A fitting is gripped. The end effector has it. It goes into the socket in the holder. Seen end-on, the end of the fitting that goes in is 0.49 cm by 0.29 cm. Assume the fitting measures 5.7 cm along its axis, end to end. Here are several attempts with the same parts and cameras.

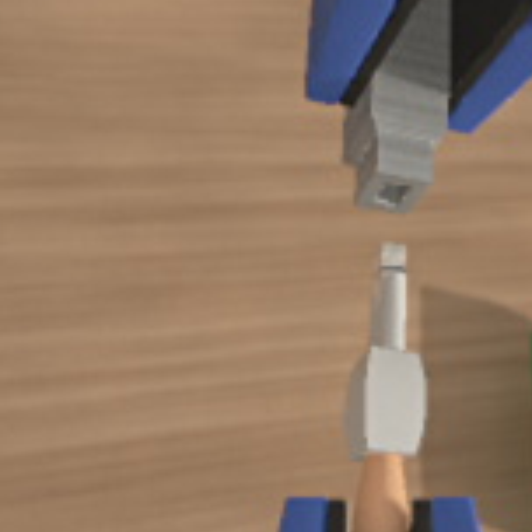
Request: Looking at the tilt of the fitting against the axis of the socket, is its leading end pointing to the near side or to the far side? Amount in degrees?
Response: 0°
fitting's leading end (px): [388, 250]
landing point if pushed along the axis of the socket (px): [390, 194]

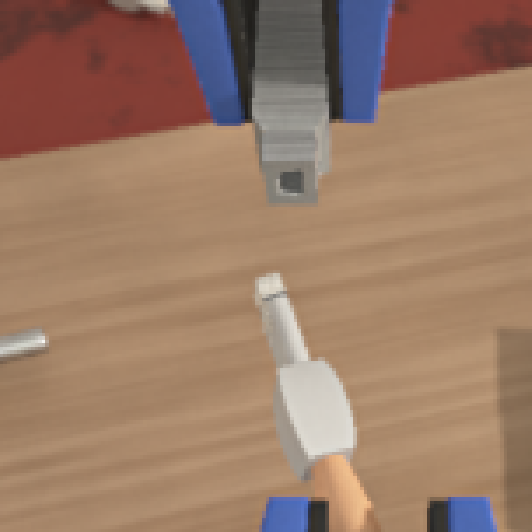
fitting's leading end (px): [265, 284]
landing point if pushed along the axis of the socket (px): [271, 176]

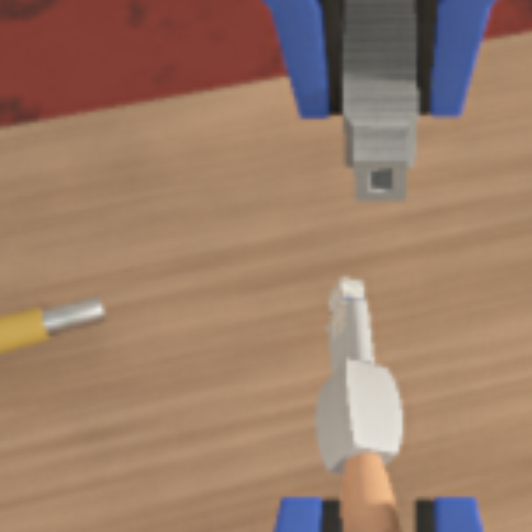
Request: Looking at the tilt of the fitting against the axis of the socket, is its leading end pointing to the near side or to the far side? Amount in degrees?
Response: far side, 9°
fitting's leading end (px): [344, 288]
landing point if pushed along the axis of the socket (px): [345, 184]

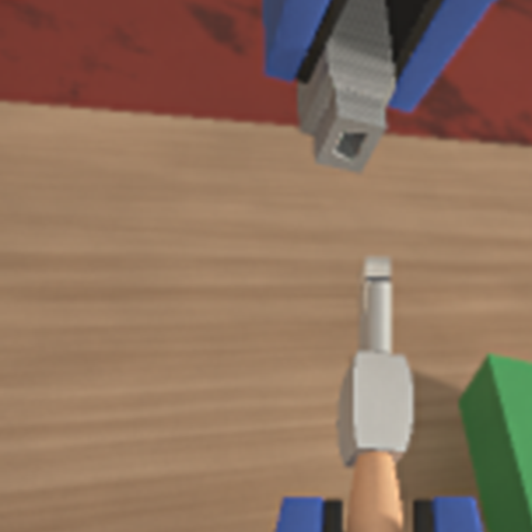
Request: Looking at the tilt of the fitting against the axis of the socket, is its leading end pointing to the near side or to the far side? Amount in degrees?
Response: near side, 7°
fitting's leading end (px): [373, 264]
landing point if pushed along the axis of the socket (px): [361, 137]

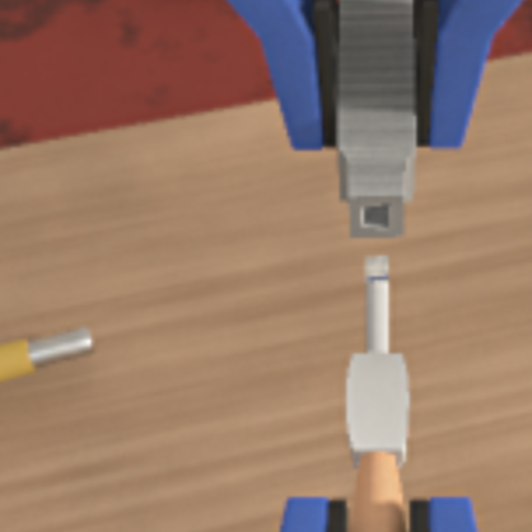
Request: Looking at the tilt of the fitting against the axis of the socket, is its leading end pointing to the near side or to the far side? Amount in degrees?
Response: 0°
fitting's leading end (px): [377, 264]
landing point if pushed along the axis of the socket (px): [376, 217]
